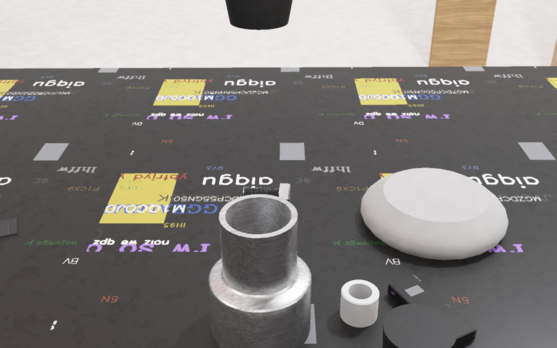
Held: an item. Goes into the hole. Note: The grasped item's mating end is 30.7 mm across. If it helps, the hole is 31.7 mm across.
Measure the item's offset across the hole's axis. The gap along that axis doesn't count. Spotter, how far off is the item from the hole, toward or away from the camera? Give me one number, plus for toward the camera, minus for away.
-14.6 mm
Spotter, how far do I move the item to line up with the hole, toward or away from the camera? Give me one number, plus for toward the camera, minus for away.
+14.6 mm
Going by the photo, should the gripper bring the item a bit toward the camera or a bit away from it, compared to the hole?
A bit toward the camera, 14.6 mm.
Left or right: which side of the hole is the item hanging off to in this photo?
right
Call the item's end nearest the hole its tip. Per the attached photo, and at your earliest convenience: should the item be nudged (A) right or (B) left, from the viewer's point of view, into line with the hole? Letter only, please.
B
